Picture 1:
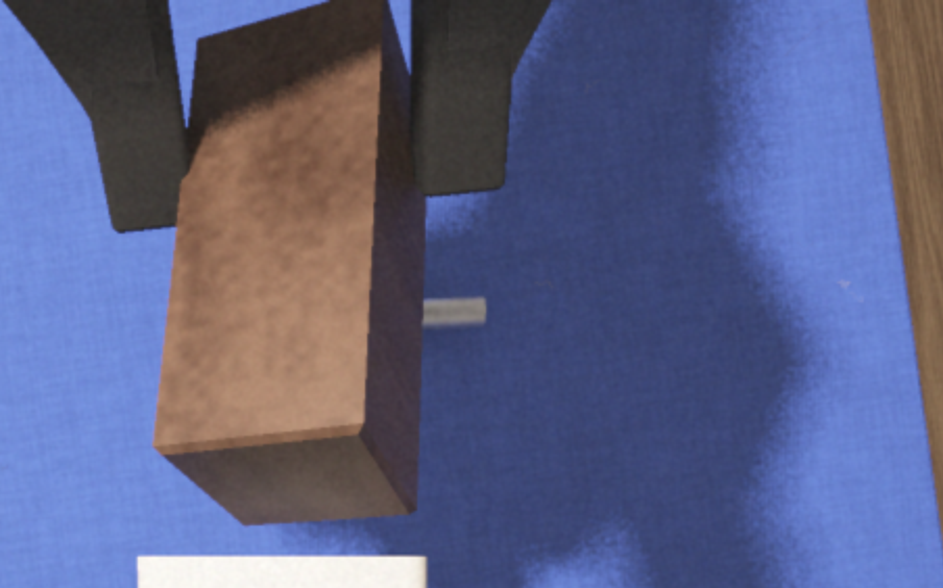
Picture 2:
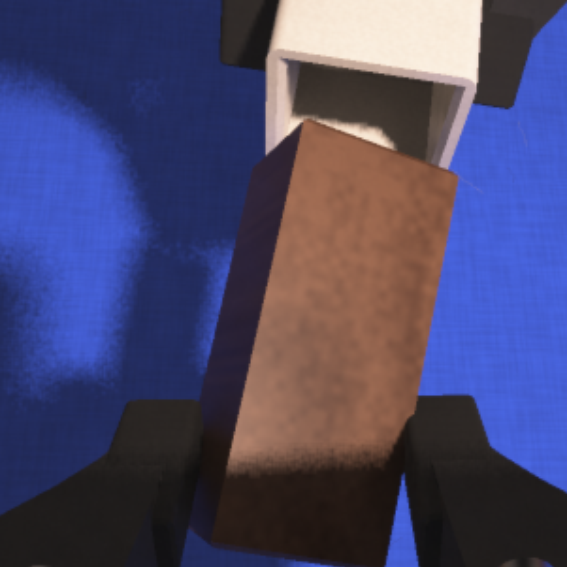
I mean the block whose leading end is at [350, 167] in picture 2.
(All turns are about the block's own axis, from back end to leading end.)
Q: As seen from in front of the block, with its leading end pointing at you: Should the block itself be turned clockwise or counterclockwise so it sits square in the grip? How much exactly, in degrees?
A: Clockwise, 22°
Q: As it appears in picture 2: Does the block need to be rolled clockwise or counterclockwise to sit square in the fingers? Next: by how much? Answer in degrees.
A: Counterclockwise, 22°
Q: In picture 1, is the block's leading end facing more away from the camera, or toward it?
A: Toward
